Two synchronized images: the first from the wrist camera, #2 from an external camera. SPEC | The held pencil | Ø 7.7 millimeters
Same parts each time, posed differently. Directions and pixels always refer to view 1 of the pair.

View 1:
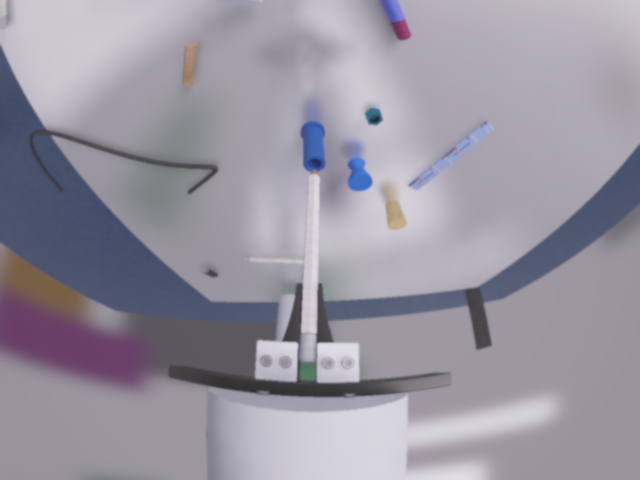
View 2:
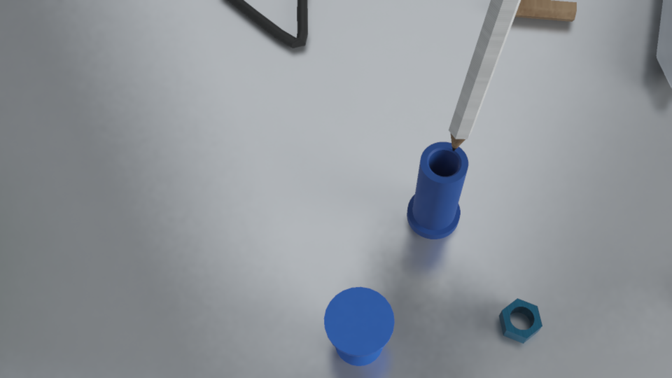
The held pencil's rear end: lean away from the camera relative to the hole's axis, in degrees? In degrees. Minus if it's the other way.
-6.3

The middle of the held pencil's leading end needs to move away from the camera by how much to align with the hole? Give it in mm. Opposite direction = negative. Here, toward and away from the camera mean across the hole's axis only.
2.5
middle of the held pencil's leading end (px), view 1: [314, 168]
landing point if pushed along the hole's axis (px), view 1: [313, 161]

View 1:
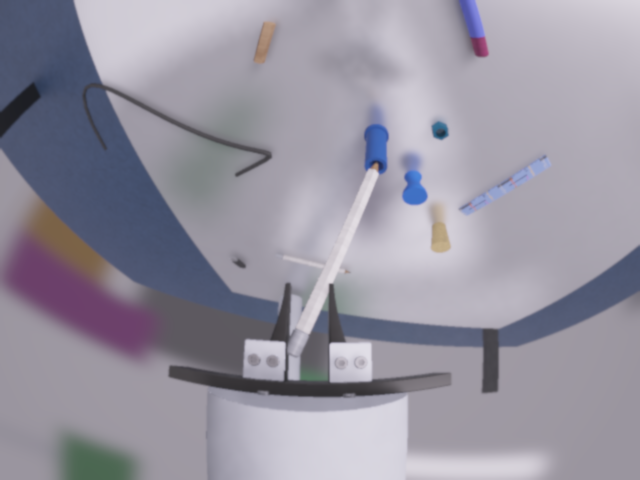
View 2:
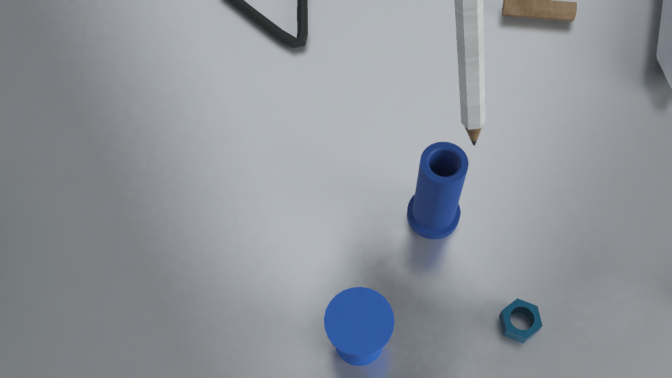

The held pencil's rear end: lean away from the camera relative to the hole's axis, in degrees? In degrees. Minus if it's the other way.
3.2

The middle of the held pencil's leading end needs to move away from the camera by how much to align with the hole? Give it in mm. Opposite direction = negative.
9.6
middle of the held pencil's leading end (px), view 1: [377, 162]
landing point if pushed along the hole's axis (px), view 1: [377, 155]

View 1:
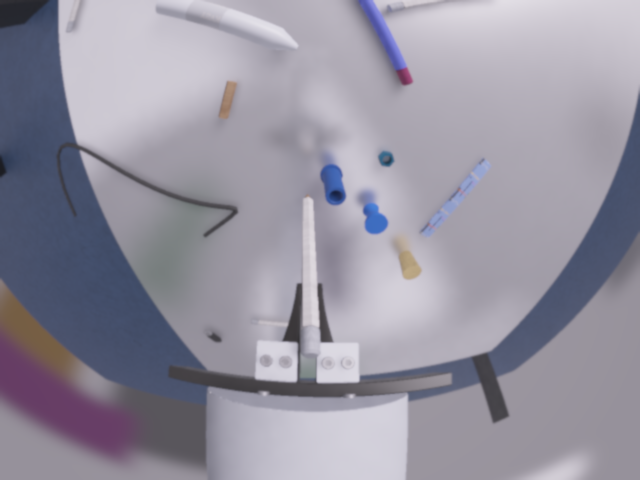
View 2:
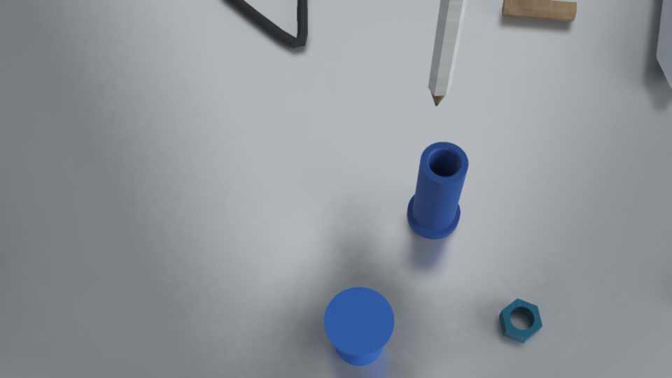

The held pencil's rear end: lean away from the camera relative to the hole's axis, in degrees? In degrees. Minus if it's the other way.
0.2

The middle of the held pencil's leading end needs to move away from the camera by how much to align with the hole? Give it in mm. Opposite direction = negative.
5.8
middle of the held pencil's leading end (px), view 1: [307, 194]
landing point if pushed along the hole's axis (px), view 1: [307, 193]

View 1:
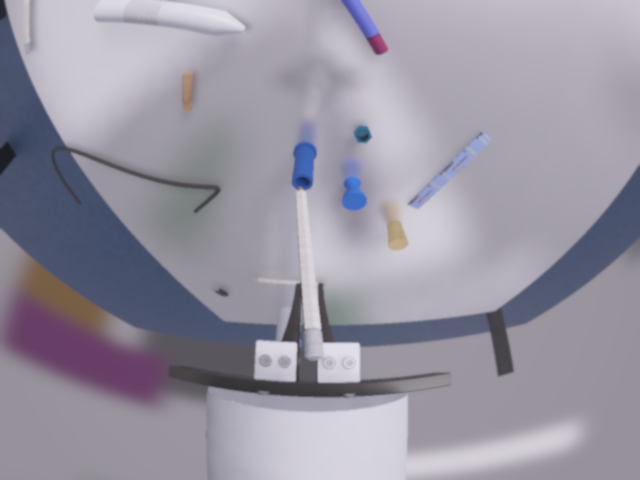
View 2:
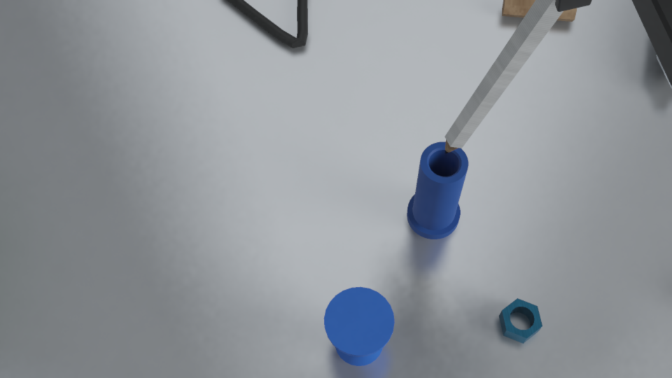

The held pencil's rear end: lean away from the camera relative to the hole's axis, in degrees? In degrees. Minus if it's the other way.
-10.7

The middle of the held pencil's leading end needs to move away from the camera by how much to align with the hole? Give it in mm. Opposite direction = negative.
0.3
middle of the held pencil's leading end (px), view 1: [300, 185]
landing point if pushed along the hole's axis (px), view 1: [300, 182]

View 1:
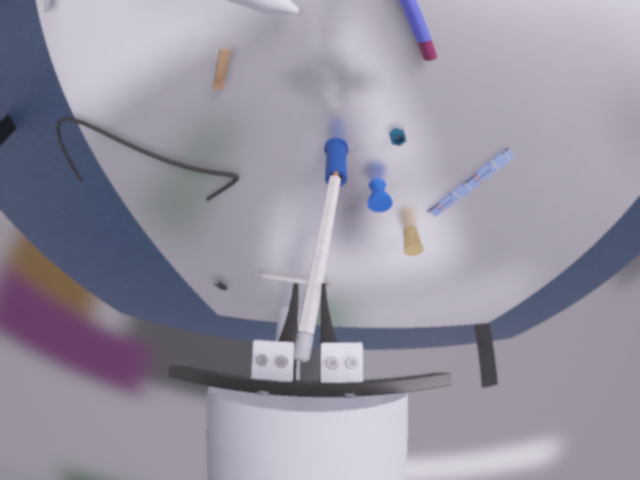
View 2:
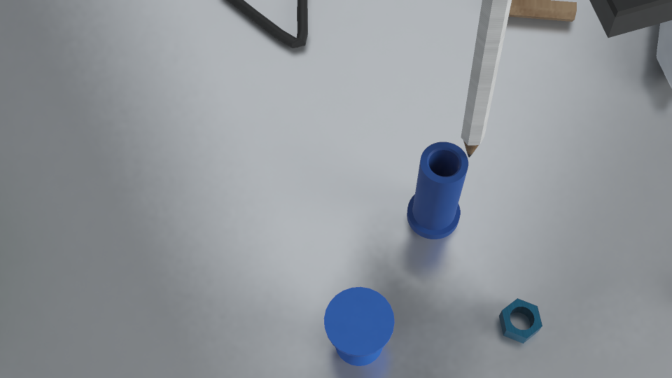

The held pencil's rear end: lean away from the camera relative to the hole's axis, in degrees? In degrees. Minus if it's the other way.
-0.4

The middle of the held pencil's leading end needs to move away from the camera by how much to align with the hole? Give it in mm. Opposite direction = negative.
8.7
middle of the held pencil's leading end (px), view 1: [336, 169]
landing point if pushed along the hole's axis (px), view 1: [336, 169]
